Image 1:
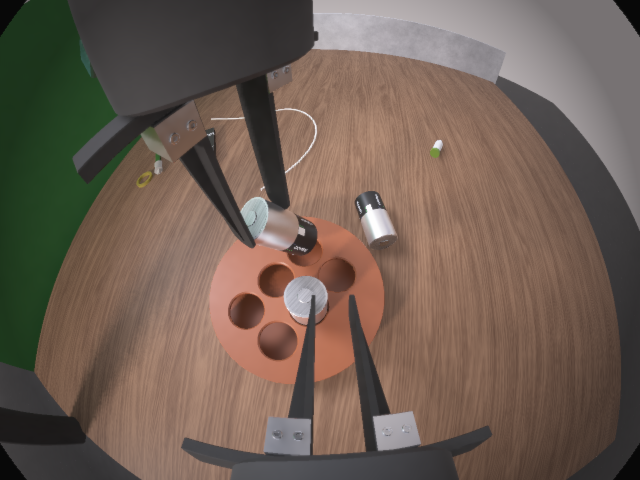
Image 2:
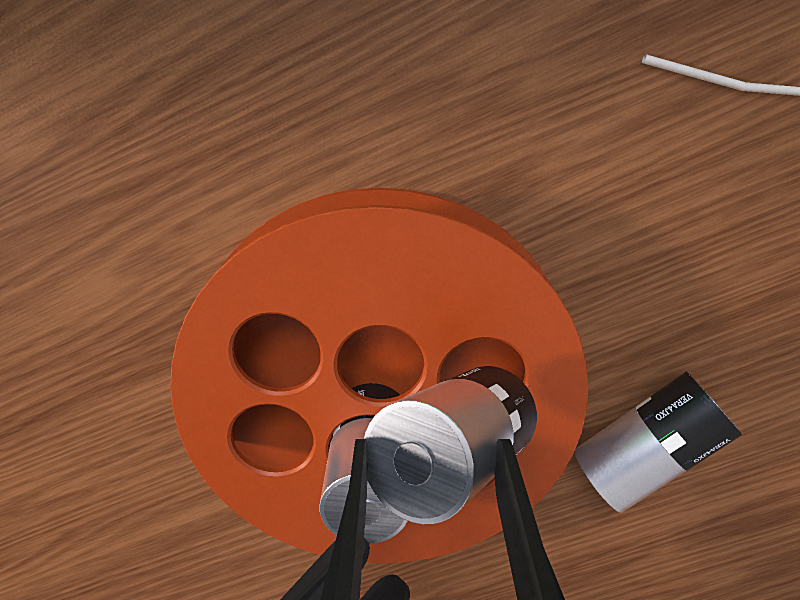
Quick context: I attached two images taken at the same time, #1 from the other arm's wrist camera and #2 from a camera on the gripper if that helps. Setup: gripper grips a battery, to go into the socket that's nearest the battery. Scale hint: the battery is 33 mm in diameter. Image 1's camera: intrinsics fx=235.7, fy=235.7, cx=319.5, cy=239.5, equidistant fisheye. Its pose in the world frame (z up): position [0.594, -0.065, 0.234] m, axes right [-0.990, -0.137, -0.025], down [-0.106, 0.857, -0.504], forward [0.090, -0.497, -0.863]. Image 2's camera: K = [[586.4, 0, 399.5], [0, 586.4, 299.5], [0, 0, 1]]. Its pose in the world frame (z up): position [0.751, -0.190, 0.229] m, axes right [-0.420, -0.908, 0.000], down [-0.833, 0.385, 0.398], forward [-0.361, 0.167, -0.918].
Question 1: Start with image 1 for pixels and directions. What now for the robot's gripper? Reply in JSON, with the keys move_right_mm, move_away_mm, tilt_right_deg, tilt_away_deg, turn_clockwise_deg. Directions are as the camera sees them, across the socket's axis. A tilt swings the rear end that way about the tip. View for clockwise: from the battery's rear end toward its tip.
{"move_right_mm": 0.2, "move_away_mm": 0.0, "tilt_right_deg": 33, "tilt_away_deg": 9, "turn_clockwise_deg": 0}
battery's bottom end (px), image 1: (302, 237)
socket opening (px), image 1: (304, 249)
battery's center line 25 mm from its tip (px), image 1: (284, 231)
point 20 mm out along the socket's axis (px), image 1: (302, 239)
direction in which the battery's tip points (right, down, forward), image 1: [0.53, 0.21, 0.82]
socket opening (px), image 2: (483, 378)
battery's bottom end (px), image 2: (491, 411)
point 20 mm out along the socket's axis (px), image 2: (490, 407)
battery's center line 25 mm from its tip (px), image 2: (465, 429)
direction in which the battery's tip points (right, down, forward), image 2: [0.47, -0.05, 0.88]
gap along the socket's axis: 0.0231 m
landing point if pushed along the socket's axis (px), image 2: (482, 378)
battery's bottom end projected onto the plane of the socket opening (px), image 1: (304, 249)
